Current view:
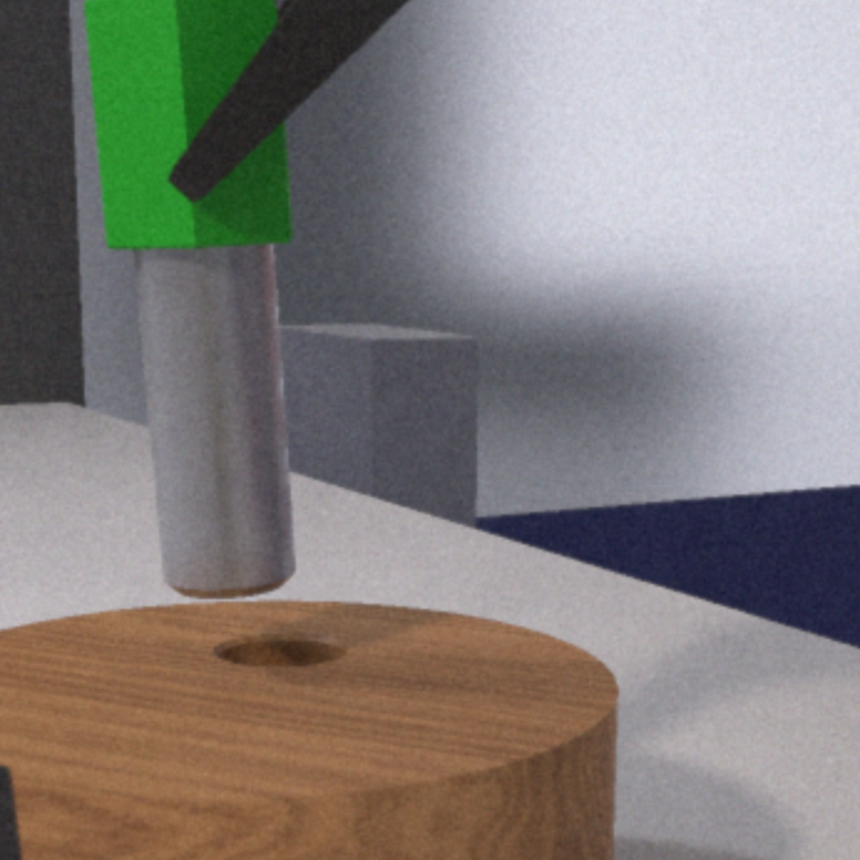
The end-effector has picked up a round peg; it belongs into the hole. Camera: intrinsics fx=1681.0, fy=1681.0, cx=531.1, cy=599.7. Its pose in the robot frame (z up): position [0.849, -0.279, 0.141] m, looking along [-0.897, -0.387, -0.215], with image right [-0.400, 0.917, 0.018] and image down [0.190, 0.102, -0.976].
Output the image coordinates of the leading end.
(230, 586)

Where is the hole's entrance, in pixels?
(283, 649)

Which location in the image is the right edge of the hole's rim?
(346, 648)

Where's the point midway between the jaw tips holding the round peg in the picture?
(172, 193)

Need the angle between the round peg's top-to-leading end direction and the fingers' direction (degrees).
45°

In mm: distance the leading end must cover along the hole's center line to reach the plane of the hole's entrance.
13.0 mm

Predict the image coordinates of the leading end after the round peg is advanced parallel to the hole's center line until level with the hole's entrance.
(232, 664)

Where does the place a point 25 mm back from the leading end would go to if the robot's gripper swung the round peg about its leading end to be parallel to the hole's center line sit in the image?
(227, 430)

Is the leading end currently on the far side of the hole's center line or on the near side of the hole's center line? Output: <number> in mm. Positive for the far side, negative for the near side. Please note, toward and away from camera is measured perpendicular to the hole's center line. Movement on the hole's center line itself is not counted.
-9.5

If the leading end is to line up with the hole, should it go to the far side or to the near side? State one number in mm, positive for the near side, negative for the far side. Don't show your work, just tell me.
-9.5

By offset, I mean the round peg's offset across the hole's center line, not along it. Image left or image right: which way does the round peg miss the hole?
Image left

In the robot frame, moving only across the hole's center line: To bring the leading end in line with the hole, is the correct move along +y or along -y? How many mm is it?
+y, 1.8 mm

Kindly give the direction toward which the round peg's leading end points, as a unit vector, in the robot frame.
[-0.05, 0.03, -1.00]

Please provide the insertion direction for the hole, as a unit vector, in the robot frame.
[0.00, 0.00, -1.00]

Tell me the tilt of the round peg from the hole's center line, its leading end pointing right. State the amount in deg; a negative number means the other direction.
3

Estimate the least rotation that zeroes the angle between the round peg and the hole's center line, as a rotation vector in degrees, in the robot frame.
[-2, -3, 0]
